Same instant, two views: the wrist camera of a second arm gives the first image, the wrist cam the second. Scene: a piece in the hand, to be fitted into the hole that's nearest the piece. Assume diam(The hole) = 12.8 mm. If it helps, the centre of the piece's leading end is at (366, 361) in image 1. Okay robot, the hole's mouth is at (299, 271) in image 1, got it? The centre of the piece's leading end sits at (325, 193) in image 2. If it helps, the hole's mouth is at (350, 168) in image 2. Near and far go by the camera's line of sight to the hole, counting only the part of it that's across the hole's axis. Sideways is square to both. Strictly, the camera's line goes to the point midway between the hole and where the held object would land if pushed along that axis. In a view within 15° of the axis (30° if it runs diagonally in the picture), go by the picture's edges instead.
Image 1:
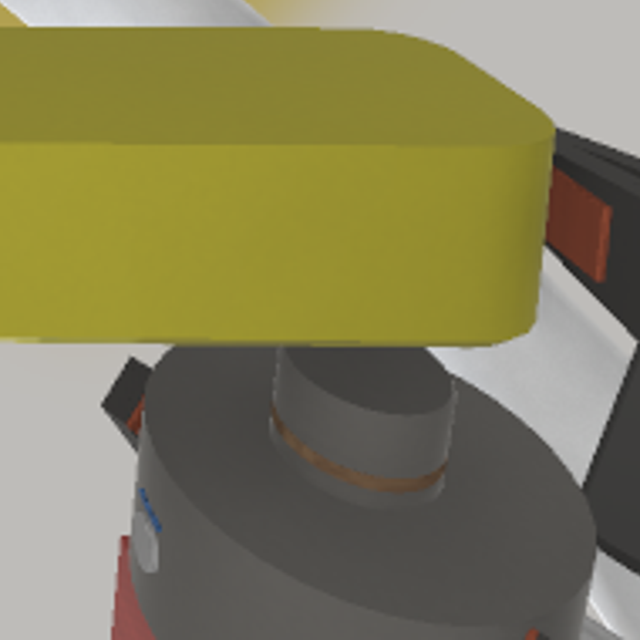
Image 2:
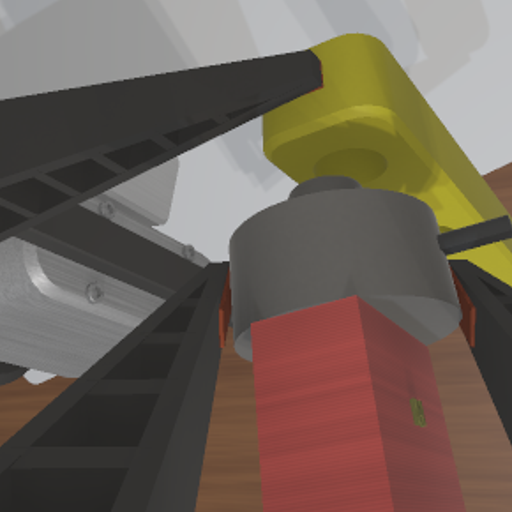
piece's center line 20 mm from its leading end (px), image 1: (336, 576)
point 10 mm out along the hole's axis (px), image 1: (291, 384)
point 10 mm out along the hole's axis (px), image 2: (357, 221)
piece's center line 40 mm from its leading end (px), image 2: (370, 479)
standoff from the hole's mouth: 5.8 mm
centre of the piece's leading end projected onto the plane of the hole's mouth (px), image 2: (322, 163)
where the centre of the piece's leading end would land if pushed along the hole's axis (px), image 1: (371, 293)
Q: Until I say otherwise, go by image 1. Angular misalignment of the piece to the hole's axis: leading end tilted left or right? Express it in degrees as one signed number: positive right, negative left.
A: 3
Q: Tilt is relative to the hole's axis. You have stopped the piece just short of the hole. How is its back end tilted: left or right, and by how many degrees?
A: Left, 3°
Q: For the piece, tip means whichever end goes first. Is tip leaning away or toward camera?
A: toward
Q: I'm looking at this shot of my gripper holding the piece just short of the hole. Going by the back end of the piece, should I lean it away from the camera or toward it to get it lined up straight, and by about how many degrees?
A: Toward the camera, 2°
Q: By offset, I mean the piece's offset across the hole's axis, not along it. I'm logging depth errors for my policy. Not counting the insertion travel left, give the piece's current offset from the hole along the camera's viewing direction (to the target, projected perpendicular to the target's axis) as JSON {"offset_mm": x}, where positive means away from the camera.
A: {"offset_mm": -1.0}
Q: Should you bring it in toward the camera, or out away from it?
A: Out away from it
